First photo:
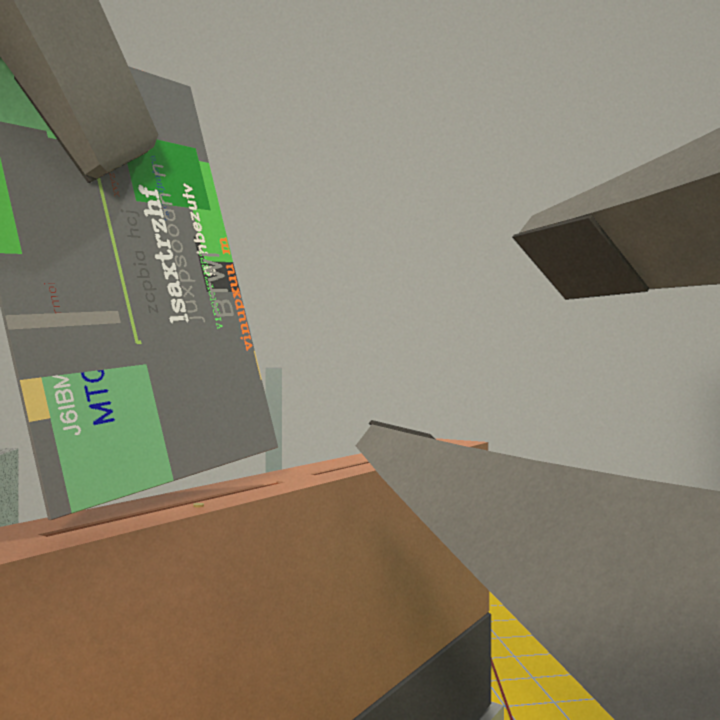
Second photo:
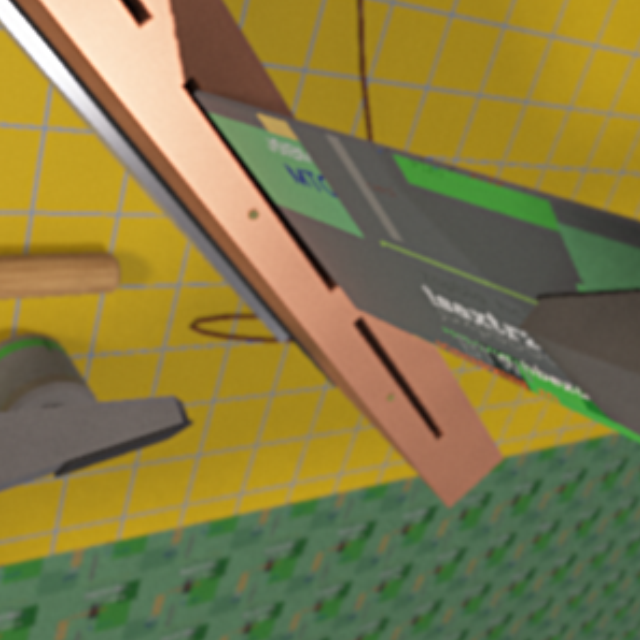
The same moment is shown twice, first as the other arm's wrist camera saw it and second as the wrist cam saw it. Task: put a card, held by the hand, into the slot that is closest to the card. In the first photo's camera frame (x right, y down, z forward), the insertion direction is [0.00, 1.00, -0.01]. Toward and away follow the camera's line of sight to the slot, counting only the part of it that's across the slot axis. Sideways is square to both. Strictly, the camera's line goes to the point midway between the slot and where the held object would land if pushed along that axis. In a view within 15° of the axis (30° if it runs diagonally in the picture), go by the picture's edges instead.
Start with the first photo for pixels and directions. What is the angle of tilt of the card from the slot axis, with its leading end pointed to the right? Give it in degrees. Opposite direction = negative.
13
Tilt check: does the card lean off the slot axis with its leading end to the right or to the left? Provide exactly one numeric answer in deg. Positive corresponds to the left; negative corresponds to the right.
-13
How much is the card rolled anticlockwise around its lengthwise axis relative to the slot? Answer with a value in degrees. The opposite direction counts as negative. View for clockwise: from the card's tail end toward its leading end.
0
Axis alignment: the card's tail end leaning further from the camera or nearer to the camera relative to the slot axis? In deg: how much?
6° further
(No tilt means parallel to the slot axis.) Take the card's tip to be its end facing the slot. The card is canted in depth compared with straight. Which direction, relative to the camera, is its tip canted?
Toward the camera
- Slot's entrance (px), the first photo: (183, 503)
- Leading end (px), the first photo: (184, 477)
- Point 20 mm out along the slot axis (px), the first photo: (183, 398)
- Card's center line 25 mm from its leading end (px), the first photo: (154, 351)
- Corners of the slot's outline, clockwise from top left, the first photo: (42, 533), (275, 481), (282, 482), (49, 535)
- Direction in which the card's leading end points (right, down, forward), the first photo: [0.24, 0.97, -0.05]
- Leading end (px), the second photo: (285, 212)
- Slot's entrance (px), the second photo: (271, 198)
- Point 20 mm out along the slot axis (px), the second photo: (332, 256)
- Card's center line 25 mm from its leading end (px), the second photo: (385, 252)
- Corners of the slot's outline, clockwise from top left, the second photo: (183, 87), (194, 78), (338, 284), (330, 291)
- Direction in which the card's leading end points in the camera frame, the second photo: [-0.69, -0.33, 0.64]
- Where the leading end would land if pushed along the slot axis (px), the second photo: (271, 199)
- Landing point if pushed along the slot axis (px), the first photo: (184, 503)
